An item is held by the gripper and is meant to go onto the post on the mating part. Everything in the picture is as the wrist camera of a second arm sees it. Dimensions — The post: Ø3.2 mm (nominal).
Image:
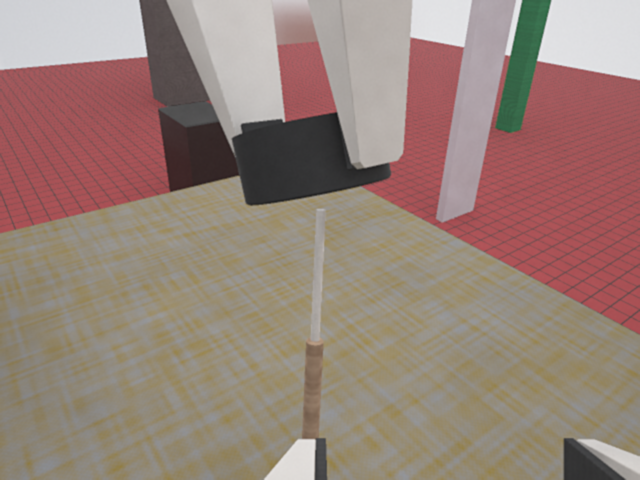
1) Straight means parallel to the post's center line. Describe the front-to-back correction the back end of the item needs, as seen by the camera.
Leaning toward the camera
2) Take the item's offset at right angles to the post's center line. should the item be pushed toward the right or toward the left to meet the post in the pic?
toward the right
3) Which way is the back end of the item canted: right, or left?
It's canted left.
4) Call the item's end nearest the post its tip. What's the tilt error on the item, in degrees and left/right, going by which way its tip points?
14° right
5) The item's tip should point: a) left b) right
a
